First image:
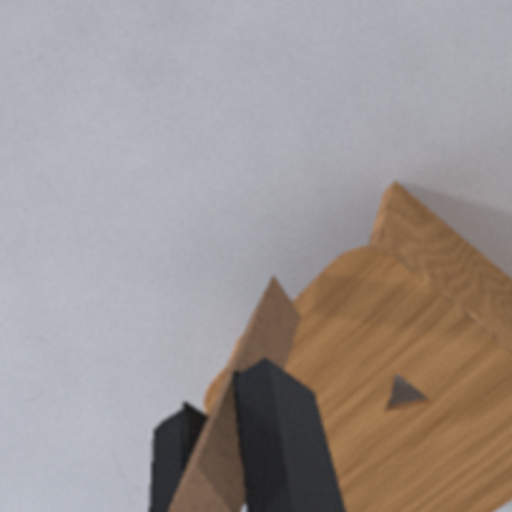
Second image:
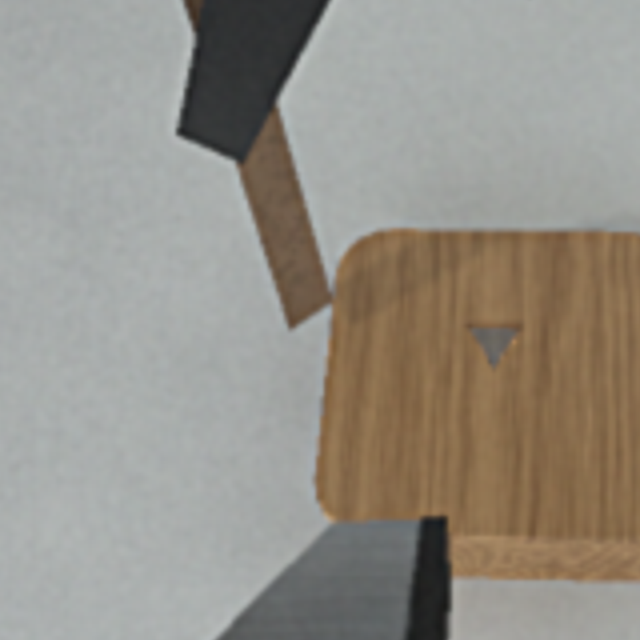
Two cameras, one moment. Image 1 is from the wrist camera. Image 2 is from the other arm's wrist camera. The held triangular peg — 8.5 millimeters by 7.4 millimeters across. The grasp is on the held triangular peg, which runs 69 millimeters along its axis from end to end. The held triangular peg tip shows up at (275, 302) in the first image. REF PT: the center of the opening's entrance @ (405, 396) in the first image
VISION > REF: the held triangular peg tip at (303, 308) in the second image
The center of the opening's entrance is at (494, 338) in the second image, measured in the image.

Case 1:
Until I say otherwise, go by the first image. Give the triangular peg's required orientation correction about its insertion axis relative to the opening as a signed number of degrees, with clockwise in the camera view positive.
-17°
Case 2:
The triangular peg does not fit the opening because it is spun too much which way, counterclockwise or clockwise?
clockwise
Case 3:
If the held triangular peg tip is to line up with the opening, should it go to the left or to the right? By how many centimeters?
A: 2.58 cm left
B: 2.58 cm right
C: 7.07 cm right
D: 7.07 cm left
B
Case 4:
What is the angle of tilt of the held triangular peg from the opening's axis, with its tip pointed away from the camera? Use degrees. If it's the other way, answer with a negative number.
14
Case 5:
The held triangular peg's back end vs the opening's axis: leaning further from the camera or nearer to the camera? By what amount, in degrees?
Nearer, 14°
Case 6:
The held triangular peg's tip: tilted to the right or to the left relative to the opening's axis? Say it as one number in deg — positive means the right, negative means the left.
-2
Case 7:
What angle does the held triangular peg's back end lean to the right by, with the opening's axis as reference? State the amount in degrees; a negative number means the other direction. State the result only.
2
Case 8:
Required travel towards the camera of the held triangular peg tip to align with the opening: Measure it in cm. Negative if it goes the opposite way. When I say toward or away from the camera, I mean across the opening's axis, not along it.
-1.52
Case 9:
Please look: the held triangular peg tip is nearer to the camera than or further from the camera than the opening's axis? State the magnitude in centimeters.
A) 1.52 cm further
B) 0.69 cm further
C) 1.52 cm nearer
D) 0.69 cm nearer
C
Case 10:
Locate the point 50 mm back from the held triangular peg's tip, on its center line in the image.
(226, 430)
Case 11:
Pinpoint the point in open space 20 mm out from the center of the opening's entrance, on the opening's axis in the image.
(390, 469)
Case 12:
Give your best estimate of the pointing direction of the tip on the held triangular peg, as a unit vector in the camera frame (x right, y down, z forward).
[0.14, -0.42, 0.90]
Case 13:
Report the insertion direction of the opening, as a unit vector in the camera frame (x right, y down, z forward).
[0.23, -0.61, 0.76]
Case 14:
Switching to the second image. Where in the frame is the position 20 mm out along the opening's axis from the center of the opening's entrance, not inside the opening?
(488, 277)
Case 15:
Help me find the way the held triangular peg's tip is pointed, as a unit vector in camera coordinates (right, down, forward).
[0.11, 0.68, 0.72]
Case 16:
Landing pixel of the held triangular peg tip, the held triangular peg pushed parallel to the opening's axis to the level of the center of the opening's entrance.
(307, 323)
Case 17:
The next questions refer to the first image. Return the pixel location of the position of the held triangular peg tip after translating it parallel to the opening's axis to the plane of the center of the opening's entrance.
(281, 286)
